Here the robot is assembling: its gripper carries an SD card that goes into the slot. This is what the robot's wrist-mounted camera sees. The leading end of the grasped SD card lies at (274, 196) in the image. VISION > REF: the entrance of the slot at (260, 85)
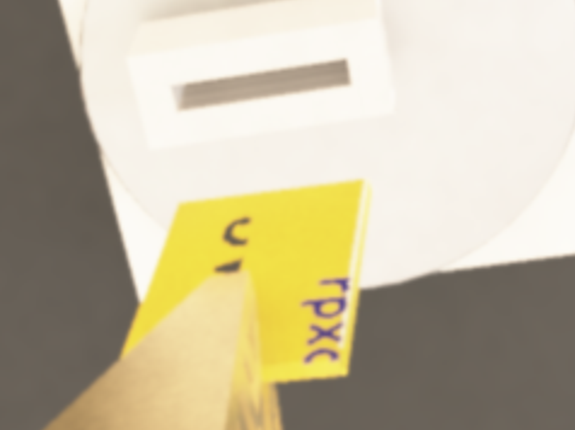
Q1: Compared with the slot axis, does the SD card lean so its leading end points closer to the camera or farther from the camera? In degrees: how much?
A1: Closer, 7°

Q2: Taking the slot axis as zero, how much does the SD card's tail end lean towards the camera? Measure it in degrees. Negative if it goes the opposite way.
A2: -7

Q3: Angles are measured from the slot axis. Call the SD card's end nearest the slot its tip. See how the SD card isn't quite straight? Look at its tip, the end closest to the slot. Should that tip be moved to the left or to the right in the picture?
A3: Left

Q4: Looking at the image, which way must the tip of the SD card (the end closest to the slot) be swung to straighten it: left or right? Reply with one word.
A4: left

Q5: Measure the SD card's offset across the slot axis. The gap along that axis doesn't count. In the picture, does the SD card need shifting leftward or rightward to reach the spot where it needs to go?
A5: It needs shifting leftward.

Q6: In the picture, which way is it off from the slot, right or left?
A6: right

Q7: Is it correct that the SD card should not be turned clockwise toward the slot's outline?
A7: No

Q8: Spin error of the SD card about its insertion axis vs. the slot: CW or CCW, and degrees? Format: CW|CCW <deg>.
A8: CCW 3

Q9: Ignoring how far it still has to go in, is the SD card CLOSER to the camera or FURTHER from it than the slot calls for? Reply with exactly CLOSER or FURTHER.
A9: CLOSER

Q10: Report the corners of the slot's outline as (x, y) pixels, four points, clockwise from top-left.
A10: (169, 85), (347, 57), (352, 85), (176, 112)

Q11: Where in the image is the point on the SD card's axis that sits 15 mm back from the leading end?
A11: (254, 273)

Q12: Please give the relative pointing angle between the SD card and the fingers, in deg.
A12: 10°

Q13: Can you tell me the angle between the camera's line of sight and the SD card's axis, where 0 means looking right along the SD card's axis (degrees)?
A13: 36°

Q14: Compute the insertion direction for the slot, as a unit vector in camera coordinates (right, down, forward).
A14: [0.05, -0.37, 0.93]

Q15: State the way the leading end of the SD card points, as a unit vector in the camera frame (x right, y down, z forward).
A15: [0.14, -0.47, 0.87]

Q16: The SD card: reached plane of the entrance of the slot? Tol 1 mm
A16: No

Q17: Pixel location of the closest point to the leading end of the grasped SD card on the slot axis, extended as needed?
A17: (241, 200)

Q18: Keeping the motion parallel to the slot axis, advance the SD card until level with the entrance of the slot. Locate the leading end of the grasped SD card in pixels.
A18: (288, 81)
